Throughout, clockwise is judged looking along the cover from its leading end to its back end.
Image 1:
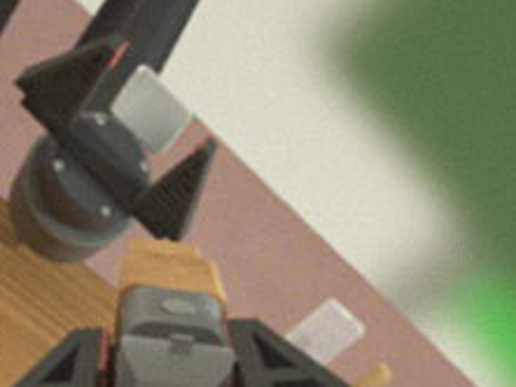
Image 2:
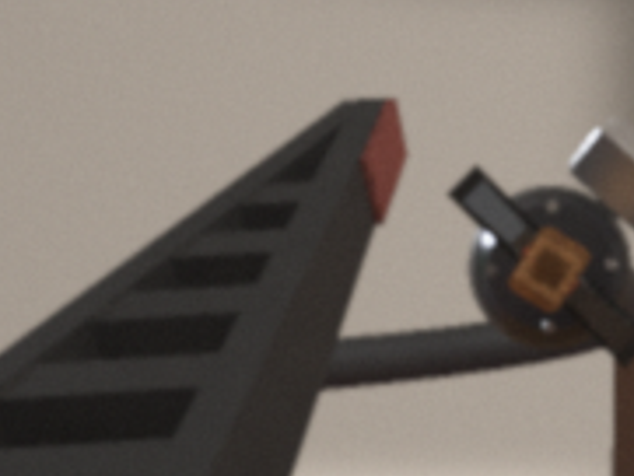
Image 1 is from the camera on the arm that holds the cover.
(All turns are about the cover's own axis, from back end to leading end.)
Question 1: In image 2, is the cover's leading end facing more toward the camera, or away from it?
toward
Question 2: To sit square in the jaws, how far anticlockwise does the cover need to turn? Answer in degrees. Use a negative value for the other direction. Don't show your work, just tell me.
-12
